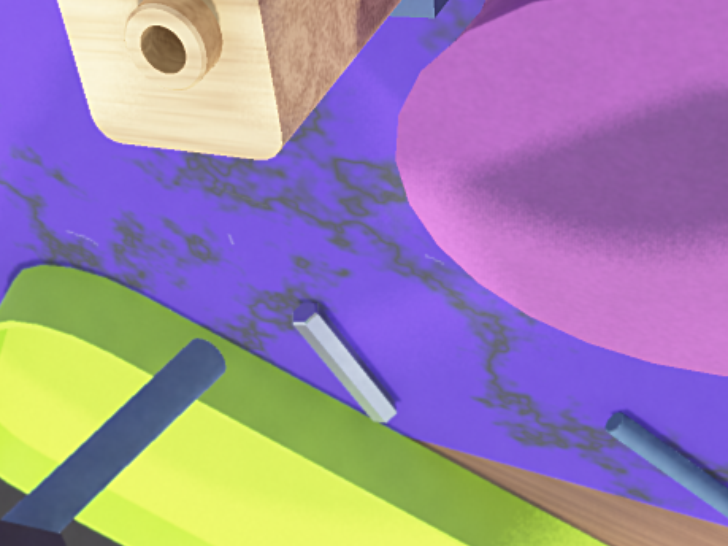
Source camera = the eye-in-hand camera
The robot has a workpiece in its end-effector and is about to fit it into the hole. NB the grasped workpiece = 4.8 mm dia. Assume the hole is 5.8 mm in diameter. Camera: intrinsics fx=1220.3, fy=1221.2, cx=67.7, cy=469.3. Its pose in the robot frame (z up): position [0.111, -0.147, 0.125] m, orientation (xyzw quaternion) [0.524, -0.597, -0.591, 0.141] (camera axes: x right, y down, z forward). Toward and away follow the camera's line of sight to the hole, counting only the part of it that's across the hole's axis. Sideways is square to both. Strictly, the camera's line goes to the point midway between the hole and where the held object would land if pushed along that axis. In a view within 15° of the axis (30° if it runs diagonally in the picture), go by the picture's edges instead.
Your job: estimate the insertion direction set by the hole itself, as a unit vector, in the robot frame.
[-0.27, 0.00, -0.96]
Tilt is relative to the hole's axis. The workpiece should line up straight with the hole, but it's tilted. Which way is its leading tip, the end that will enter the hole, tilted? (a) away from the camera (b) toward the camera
b
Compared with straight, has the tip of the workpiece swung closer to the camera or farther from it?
closer
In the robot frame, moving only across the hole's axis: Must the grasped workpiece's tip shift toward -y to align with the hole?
no
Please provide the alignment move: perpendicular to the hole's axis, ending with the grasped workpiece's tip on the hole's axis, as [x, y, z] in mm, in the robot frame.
[19.5, 14.8, -5.5]
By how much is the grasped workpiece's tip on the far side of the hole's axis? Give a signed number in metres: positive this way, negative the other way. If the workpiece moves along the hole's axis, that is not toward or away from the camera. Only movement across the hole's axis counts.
0.0045
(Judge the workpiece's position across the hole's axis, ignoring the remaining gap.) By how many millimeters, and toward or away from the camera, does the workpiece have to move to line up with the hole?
4.5 mm toward the camera.
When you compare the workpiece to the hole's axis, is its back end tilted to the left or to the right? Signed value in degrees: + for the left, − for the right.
8
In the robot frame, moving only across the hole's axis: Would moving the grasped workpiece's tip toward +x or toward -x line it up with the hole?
+x
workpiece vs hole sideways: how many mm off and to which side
24.7 mm, right
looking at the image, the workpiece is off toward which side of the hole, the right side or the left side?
the right side
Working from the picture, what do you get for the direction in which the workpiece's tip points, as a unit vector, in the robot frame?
[-0.30, -0.15, -0.94]
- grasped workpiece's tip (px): (208, 355)
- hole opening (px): (163, 49)
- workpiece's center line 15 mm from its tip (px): (114, 445)
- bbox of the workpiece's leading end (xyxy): [190, 337, 227, 374]
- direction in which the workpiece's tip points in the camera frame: [0.67, -0.63, 0.40]
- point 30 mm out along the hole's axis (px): (5, 215)
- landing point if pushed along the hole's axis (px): (311, 219)
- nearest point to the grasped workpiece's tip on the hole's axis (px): (42, 176)
